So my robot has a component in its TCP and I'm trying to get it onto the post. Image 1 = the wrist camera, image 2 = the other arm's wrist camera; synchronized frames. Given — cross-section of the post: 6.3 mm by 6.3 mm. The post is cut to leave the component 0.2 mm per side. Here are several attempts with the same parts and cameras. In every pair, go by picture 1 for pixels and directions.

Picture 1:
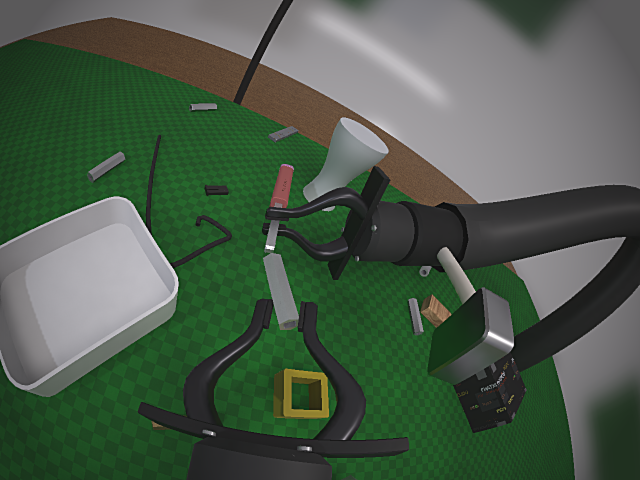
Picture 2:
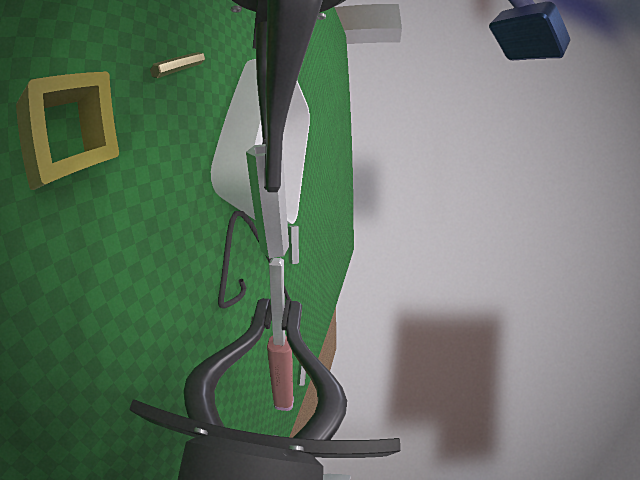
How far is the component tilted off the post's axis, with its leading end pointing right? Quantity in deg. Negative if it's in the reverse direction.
-18
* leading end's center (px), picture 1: (272, 259)
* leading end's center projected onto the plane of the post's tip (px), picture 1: (273, 252)
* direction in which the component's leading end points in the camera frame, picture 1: [-0.30, -0.69, 0.66]
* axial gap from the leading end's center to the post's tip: 7.0 mm

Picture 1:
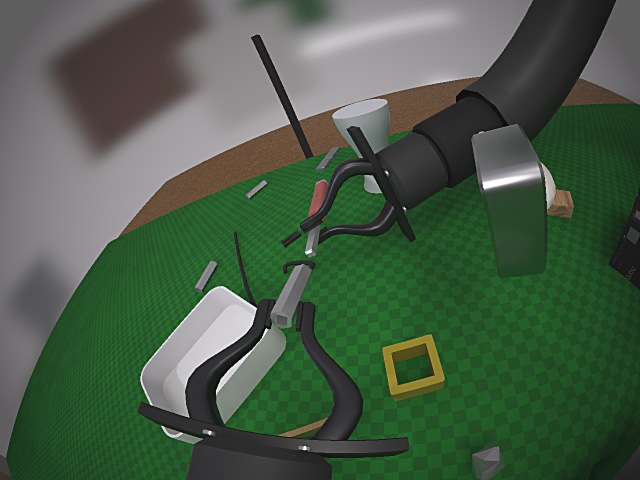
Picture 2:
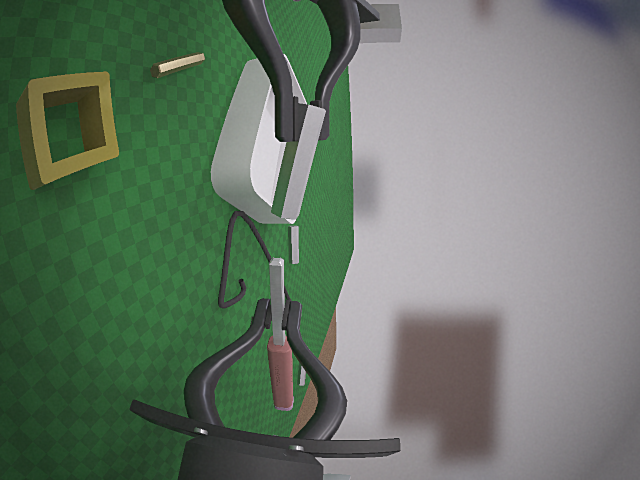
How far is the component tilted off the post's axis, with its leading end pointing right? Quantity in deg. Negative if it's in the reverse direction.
8
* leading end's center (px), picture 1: (303, 272)
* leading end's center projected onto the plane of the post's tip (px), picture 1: (307, 251)
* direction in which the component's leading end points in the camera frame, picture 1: [0.19, -0.43, 0.88]
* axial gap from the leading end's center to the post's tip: 22.8 mm

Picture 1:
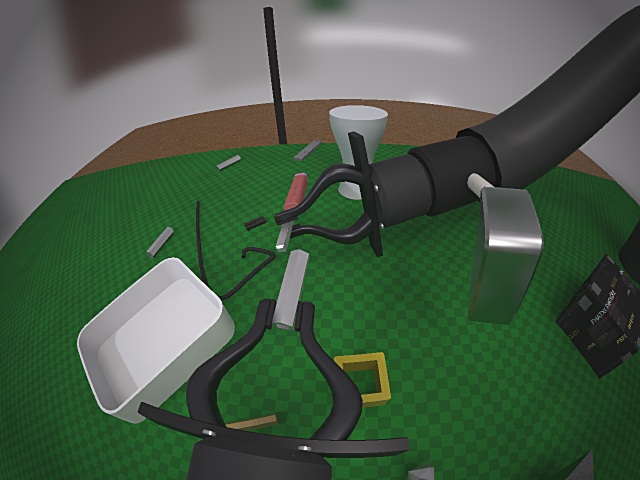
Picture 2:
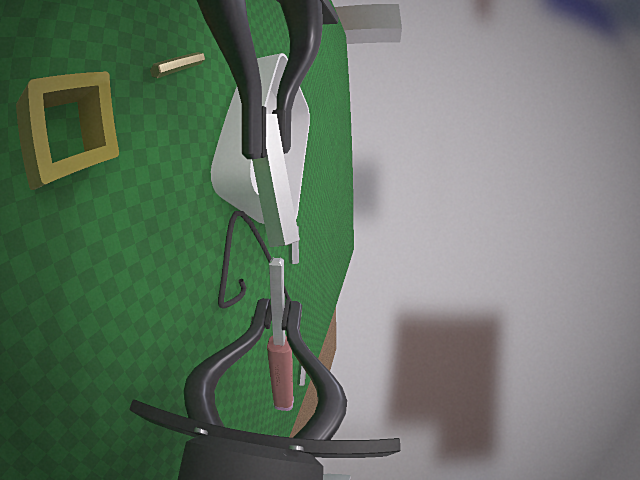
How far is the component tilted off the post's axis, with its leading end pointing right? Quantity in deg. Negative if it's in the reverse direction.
2
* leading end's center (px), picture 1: (300, 255)
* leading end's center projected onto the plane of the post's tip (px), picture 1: (303, 238)
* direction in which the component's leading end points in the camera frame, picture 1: [0.16, -0.78, 0.60]
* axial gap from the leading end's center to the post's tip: 17.9 mm

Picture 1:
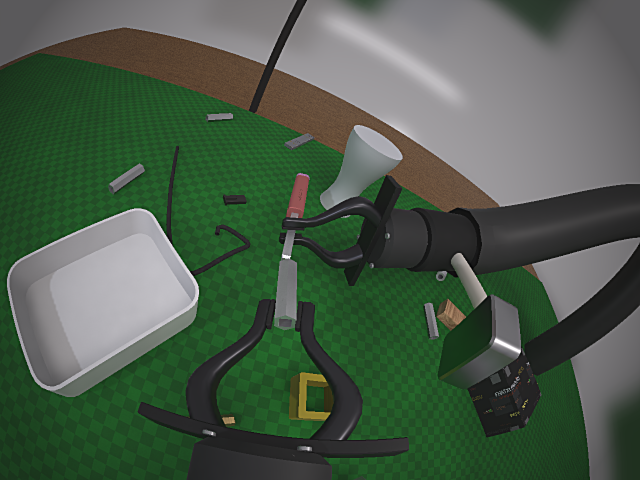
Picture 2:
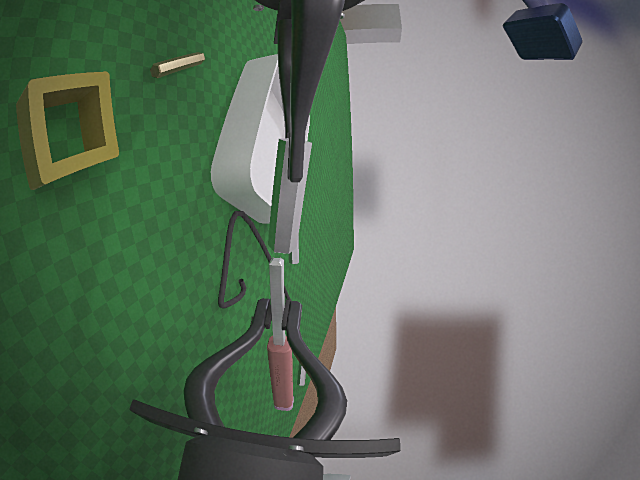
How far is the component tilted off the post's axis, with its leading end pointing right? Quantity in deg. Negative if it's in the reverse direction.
-4
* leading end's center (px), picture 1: (288, 265)
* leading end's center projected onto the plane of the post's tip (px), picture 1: (289, 257)
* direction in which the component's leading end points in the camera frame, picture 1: [-0.06, -0.56, 0.83]
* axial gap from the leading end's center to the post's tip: 8.0 mm

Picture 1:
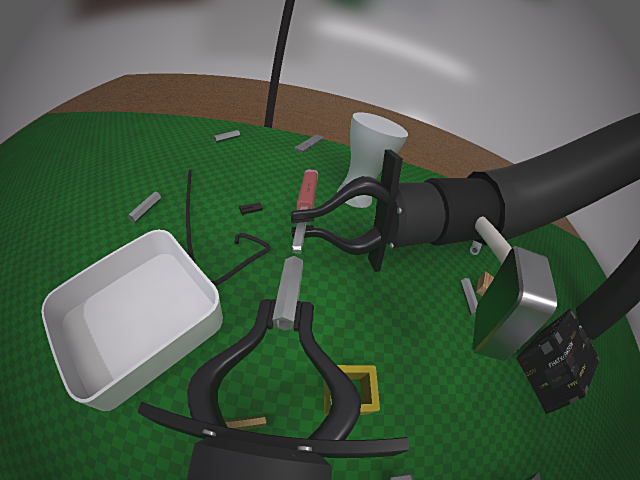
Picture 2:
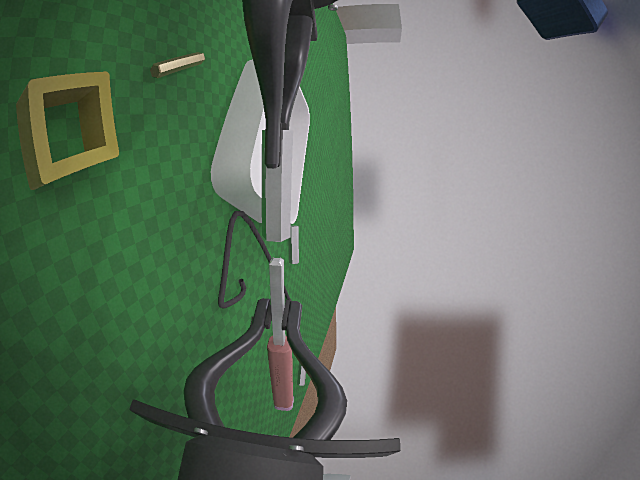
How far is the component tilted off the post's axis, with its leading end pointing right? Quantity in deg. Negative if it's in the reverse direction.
0
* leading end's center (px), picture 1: (294, 263)
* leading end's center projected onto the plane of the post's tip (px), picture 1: (296, 251)
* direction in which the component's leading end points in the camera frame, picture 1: [0.05, -0.61, 0.79]
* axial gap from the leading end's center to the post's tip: 11.7 mm
